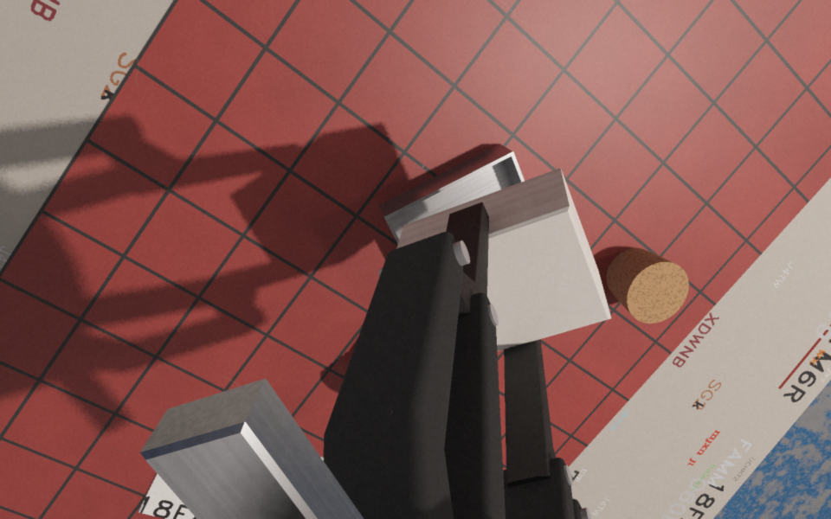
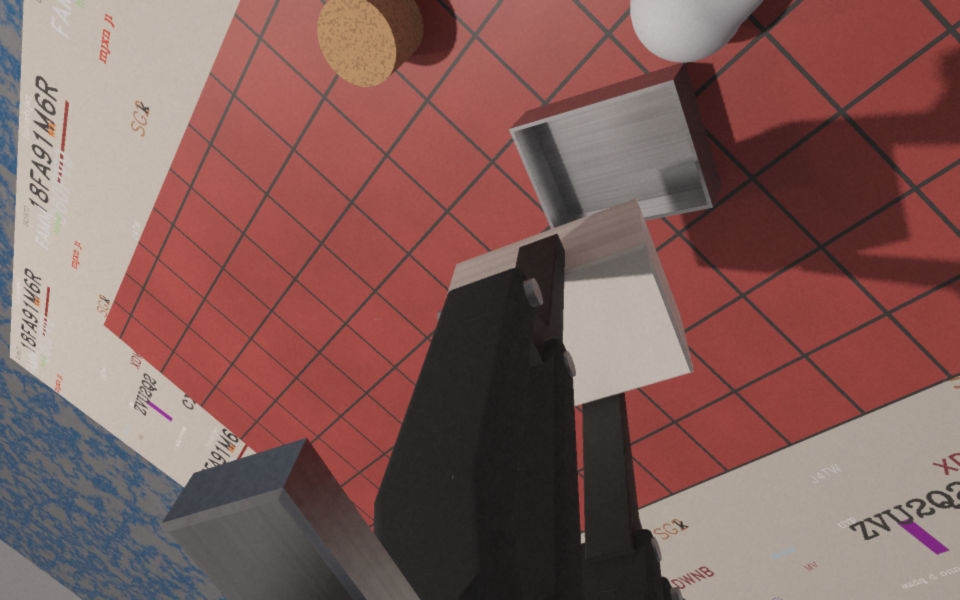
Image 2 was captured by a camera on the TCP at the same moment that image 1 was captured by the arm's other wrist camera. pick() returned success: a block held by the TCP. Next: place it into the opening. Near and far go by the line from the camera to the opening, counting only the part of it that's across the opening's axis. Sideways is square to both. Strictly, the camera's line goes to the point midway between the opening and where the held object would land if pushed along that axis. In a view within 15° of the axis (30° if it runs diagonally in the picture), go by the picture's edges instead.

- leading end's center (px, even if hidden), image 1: (501, 246)
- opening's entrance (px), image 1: (469, 229)
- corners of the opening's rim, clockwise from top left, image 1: (388, 218), (511, 155), (544, 240), (429, 298)
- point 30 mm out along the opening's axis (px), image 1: (492, 256)
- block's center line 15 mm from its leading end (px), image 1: (501, 270)
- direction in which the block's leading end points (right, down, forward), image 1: [0.10, -0.50, 0.86]
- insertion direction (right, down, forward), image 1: [-0.21, -0.37, 0.90]
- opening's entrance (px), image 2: (608, 167)
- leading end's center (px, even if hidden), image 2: (568, 288)
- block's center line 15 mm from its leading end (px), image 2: (568, 316)
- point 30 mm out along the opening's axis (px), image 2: (578, 212)
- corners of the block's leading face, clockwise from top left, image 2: (460, 264), (634, 200), (676, 312), (512, 364)
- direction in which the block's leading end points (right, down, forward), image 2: [0.10, -0.50, 0.86]
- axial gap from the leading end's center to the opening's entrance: 50 mm
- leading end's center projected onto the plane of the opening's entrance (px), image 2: (619, 202)
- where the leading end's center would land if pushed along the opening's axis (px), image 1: (458, 201)
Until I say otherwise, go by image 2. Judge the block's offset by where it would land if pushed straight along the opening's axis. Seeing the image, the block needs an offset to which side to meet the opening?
The left
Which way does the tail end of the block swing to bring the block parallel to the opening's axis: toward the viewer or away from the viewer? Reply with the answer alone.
away
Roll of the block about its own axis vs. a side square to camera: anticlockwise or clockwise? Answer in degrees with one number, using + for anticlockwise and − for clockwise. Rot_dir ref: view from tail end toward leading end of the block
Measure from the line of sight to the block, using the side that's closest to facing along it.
22
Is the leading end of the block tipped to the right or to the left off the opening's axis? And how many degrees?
13 degrees left
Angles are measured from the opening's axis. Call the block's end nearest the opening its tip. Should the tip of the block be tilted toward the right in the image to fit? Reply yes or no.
yes
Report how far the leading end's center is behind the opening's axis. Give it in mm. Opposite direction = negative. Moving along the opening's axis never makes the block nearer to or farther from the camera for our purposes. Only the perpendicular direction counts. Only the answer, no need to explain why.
9
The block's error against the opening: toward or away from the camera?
Away
